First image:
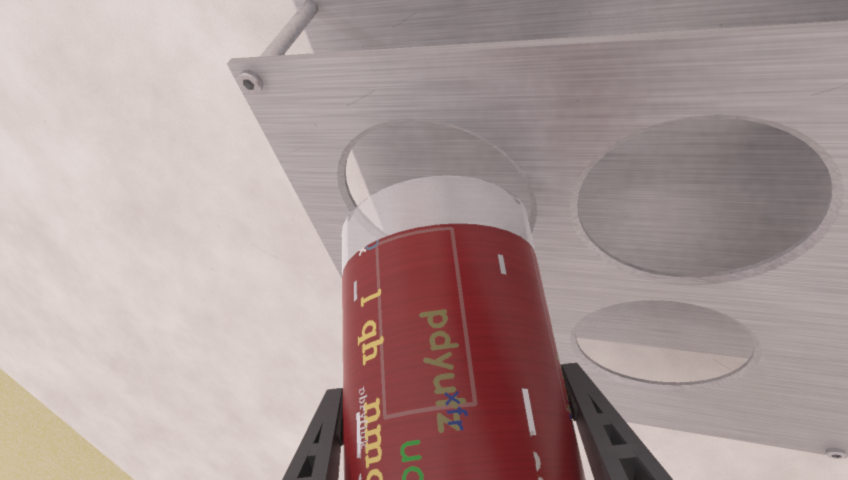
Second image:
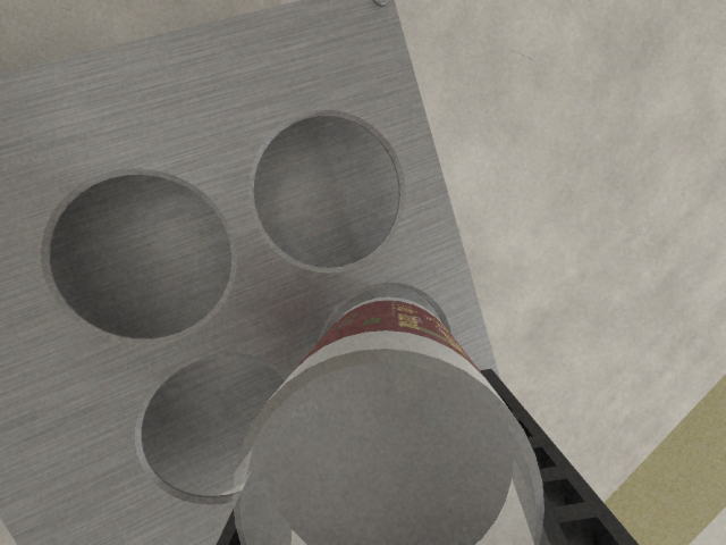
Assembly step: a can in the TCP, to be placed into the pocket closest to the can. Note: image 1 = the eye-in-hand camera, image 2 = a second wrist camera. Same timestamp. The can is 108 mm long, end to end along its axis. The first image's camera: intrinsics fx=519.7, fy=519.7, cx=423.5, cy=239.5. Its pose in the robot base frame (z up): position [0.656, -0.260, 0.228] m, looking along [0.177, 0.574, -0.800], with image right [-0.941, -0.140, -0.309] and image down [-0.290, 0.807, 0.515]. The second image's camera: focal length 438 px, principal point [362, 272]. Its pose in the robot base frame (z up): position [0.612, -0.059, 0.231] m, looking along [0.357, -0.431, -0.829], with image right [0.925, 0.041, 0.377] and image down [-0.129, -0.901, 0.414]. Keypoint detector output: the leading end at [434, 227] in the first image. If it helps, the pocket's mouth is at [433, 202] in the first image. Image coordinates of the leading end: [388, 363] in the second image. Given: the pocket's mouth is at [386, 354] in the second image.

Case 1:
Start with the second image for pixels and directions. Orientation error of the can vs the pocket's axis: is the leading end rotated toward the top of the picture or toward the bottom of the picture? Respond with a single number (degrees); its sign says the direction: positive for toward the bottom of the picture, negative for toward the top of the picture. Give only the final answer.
6

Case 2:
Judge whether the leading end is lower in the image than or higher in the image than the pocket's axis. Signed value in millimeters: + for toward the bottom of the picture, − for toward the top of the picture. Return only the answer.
0.2

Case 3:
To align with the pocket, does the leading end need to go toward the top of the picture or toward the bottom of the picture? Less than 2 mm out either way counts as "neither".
neither

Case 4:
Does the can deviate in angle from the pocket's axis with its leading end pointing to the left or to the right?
right

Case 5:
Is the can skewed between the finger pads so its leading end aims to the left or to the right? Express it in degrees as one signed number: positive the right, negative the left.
0
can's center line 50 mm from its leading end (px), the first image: [453, 392]
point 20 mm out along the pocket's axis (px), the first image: [416, 250]
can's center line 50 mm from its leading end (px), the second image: [387, 401]
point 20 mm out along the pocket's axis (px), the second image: [404, 370]
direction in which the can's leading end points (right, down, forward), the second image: [0.07, -0.03, 1.00]
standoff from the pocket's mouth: 9.8 mm
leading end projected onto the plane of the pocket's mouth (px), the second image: [381, 355]
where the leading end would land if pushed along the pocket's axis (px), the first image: [441, 204]

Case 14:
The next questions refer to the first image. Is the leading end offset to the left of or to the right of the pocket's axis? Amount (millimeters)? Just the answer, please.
right, 2.7 mm

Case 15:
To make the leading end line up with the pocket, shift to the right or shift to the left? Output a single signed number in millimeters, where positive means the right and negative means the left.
-2.7
